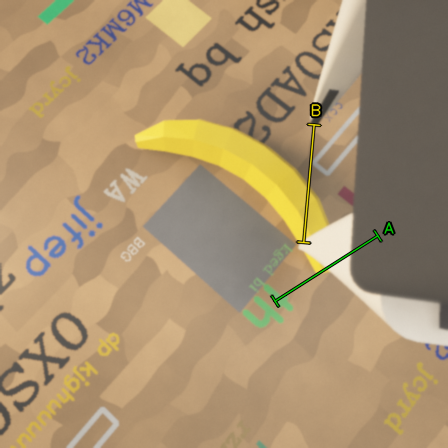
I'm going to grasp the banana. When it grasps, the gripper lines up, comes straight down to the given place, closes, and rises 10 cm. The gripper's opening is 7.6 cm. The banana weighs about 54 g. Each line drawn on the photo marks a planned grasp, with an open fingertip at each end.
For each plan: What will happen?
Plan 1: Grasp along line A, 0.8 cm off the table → It slips out of the fingers as they lift.
